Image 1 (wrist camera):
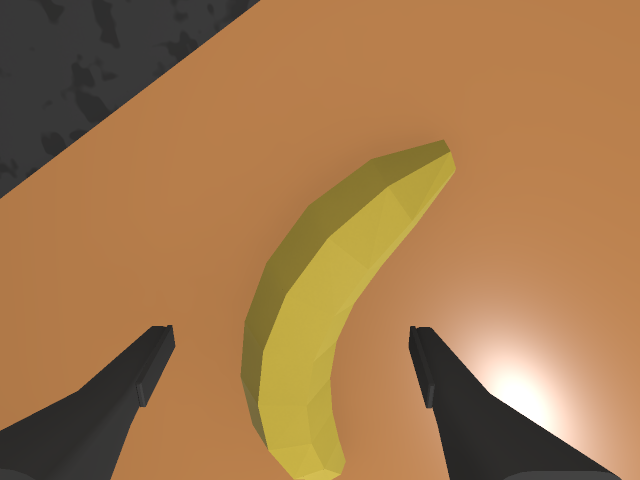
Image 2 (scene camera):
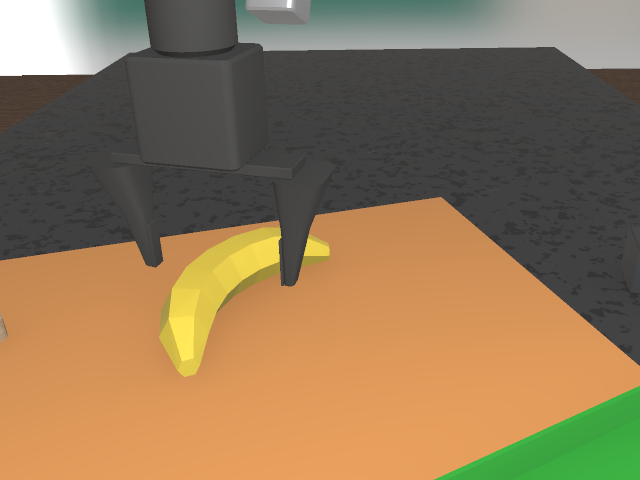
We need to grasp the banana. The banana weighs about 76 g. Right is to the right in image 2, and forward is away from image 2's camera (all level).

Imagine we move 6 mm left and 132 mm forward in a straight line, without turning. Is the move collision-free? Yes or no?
No
